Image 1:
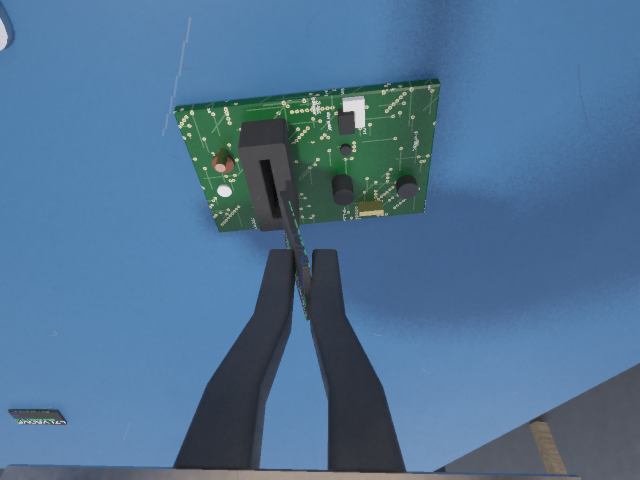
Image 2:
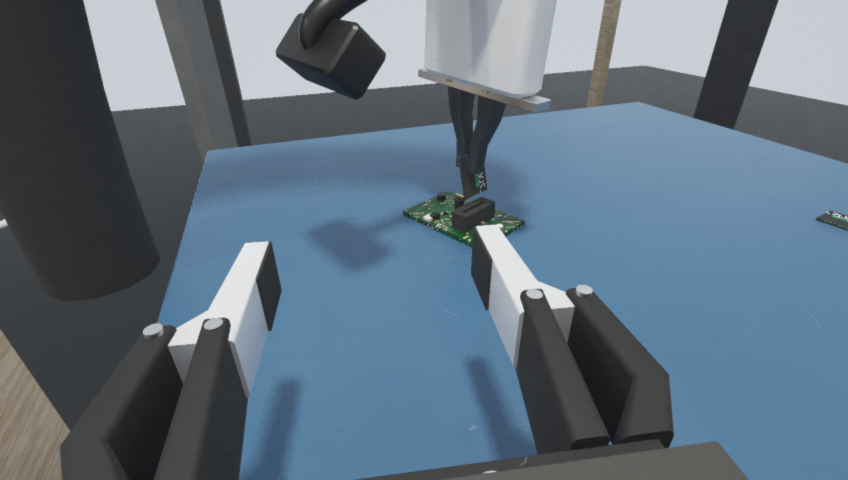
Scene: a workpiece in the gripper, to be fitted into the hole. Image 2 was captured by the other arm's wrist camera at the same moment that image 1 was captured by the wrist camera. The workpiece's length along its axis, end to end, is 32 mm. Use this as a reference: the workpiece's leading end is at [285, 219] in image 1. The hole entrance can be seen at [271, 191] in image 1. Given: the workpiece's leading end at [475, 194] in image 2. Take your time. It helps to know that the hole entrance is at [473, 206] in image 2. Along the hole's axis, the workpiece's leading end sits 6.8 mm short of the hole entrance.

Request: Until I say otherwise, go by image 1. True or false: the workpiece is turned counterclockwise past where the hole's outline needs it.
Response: False
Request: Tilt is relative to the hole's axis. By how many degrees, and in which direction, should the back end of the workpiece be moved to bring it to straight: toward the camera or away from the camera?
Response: 3°, away from the camera
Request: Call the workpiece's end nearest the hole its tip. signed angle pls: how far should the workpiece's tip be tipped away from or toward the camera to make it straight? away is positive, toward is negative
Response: -3°
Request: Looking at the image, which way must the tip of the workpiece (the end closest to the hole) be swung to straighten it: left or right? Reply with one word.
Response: right
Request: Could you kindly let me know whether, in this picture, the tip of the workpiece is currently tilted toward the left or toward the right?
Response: The tip is tilted toward the left.
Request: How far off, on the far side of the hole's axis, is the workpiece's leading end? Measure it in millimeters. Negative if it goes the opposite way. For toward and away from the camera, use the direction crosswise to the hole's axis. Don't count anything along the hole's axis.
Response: 6
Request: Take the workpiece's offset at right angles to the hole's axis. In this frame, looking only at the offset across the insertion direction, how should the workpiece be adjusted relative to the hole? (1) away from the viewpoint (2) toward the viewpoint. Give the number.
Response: 2
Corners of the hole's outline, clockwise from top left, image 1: [259, 161], [269, 160], [282, 218], [273, 219]
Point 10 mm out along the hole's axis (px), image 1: [270, 212]
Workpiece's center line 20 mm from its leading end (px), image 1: [298, 263]
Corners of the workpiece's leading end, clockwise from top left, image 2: [463, 199], [485, 189], [487, 189], [465, 199]
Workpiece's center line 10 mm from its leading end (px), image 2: [474, 181]
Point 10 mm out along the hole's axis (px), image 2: [474, 194]
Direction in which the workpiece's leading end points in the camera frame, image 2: [0.17, 0.91, 0.38]
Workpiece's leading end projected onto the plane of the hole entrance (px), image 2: [475, 202]
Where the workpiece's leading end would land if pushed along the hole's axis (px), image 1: [285, 205]
